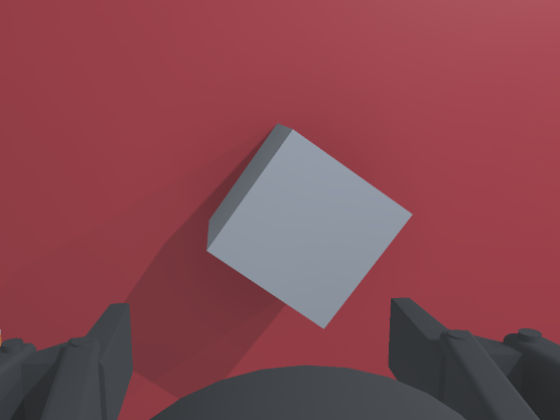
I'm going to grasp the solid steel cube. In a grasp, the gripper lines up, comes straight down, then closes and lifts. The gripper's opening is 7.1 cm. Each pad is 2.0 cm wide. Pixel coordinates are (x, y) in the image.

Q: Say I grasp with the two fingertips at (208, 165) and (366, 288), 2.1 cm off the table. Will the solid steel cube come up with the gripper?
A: Yes
